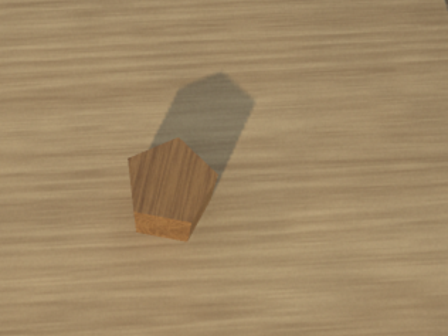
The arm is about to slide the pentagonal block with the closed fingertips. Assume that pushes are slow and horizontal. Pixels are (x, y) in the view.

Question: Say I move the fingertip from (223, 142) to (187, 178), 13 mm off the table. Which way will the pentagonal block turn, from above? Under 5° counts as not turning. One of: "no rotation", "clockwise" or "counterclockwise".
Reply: no rotation
